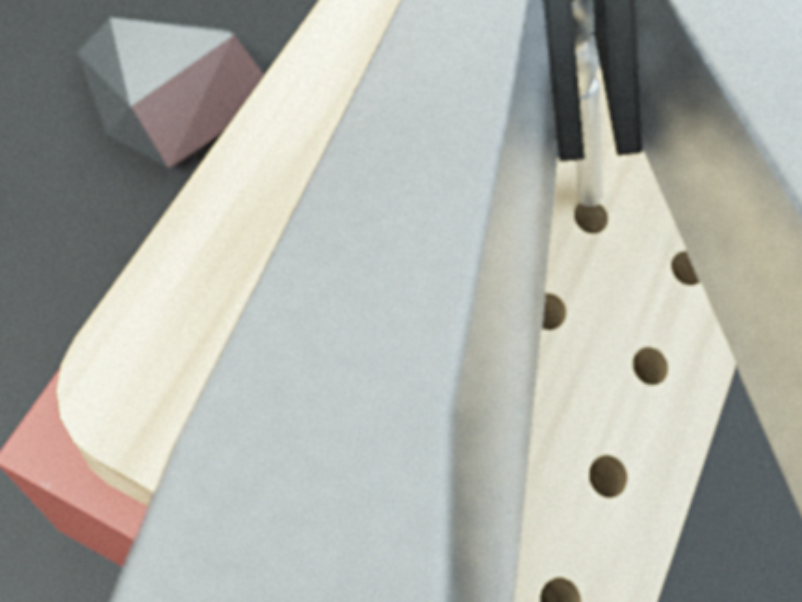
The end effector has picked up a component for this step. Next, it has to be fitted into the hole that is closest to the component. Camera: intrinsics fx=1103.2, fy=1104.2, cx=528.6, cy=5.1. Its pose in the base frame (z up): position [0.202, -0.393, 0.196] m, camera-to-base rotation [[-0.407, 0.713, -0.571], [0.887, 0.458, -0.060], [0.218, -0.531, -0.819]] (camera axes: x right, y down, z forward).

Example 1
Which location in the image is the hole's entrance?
(591, 216)

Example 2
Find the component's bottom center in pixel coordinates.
(590, 195)

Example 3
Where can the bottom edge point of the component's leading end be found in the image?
(590, 207)

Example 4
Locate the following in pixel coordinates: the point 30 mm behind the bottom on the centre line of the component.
(583, 59)

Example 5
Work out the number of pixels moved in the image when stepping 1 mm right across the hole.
7.8

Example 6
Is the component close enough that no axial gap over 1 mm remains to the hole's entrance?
Yes

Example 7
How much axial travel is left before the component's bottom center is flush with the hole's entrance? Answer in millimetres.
0.5 mm

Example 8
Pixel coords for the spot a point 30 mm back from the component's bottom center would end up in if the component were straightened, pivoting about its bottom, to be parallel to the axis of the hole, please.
(666, 82)

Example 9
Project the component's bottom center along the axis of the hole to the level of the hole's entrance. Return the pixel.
(589, 197)

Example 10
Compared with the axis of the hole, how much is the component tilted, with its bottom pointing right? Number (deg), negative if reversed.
+16

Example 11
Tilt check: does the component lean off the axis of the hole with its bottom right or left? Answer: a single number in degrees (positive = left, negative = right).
-16

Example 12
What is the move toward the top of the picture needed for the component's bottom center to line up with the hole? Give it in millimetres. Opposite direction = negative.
-2.6

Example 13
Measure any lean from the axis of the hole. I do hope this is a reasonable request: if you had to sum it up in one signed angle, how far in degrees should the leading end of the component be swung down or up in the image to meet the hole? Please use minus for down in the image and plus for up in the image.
+5°

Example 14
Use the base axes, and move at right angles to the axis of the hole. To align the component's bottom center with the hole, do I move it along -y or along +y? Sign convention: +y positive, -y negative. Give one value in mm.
+1.2

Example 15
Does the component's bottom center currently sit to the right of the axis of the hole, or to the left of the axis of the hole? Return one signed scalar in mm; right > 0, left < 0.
-0.2

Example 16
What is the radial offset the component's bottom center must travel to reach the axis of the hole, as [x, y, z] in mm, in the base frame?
[2.3, 1.2, 0.0]

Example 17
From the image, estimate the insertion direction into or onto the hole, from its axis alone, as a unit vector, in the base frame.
[0.00, 0.00, -1.00]

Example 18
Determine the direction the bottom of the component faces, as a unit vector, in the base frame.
[-0.04, 0.29, -0.96]
